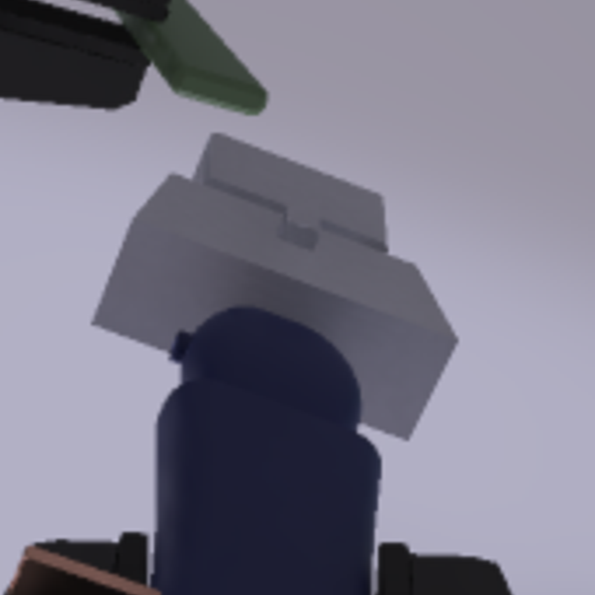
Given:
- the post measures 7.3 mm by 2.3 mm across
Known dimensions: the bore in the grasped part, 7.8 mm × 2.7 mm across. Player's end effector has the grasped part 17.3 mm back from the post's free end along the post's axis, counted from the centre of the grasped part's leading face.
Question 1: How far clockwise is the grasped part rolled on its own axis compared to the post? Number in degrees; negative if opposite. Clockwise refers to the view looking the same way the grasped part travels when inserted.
1
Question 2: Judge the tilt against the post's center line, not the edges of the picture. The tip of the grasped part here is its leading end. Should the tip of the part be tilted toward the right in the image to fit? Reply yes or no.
no
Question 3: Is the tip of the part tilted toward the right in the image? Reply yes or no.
yes
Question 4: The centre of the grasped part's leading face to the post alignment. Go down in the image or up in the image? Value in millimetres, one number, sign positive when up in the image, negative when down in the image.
1.9
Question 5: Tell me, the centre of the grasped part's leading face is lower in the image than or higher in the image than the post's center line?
lower
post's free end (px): [222, 93]
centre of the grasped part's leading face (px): [279, 208]
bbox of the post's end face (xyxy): [181, 77, 262, 109]
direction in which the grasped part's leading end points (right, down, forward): [0.07, -0.47, 0.88]
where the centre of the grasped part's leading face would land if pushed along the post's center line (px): [211, 119]
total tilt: 17°
